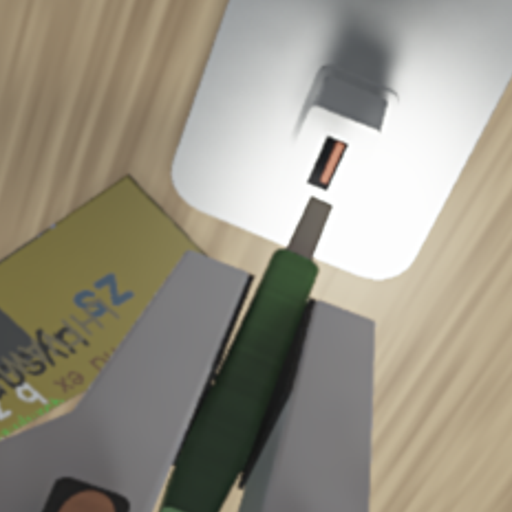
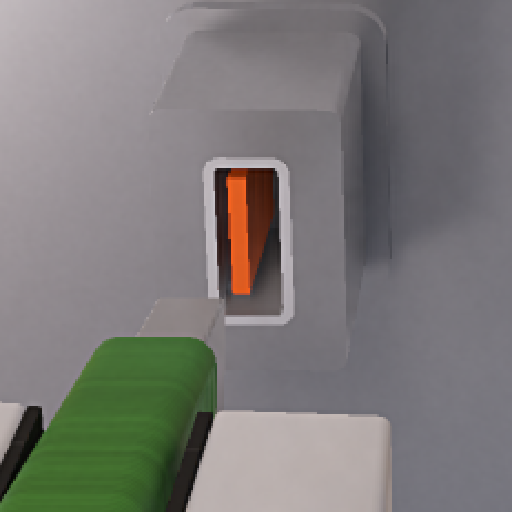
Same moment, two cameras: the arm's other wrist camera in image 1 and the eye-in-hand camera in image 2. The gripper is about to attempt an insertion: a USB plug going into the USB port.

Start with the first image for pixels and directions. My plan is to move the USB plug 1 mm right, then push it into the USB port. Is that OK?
Not yet. That move goes the wrong way. Tilt the USB plug's back end 2.8° right and 14.4° closer to the camera, pivoting on its tip. Shift the USB plug 1 mm left. Then slide it straight in.

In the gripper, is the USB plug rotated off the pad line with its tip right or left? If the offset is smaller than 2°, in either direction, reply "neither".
right
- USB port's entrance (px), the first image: (327, 163)
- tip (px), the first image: (313, 218)
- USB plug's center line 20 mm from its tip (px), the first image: (266, 328)
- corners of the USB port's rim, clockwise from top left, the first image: (326, 133), (350, 143), (327, 192), (304, 183)
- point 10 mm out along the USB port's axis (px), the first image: (315, 195)
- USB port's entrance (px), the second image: (248, 242)
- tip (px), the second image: (190, 388)
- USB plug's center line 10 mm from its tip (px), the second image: (160, 454)
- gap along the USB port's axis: 17 mm
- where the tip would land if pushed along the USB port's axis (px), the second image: (235, 248)
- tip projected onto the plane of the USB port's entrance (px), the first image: (332, 163)
